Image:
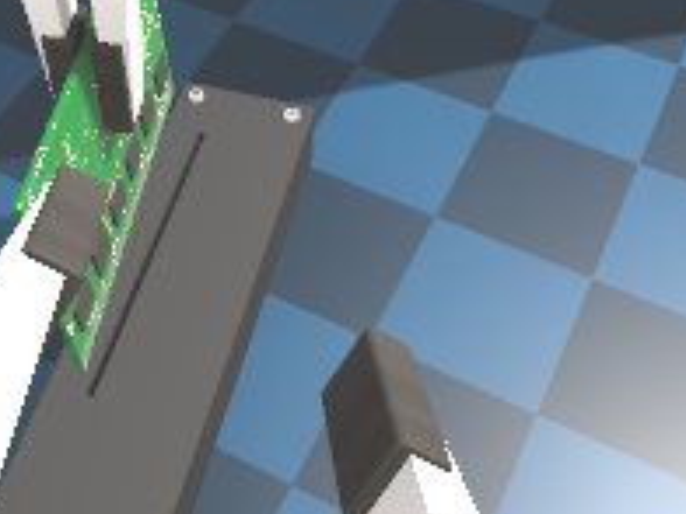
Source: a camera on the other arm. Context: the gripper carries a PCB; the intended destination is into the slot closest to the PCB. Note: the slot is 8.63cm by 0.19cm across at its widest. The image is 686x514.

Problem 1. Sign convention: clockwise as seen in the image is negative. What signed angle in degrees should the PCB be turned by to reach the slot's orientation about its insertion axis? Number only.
-6
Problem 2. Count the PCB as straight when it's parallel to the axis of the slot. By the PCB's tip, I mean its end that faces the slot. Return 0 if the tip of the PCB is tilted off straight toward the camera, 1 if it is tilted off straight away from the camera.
0
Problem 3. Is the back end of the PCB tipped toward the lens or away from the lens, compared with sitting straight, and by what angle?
Away from the lens, 3°
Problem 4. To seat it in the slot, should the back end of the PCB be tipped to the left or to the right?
right
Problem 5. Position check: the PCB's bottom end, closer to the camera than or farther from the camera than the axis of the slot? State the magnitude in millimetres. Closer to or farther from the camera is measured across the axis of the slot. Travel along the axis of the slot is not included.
closer, 5.8 mm
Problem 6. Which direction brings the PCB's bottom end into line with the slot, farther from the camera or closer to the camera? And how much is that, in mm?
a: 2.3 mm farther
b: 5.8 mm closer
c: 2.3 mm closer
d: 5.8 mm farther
d
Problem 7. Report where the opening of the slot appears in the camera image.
[151, 252]
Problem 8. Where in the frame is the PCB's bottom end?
[130, 215]
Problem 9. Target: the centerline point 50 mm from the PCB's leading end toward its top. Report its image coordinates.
[88, 63]
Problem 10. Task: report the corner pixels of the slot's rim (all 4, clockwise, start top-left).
[197, 136], [203, 138], [96, 390], [88, 388]
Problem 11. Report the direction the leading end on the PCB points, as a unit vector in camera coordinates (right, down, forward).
[0.11, 0.66, 0.74]
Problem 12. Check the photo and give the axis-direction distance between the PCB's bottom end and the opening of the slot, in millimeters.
24.9 mm
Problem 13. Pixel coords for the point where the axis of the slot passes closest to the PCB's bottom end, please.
[141, 194]
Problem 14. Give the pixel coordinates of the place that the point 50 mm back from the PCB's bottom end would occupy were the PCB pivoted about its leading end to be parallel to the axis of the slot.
[104, 71]
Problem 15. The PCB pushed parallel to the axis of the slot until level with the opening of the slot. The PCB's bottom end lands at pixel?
[141, 272]
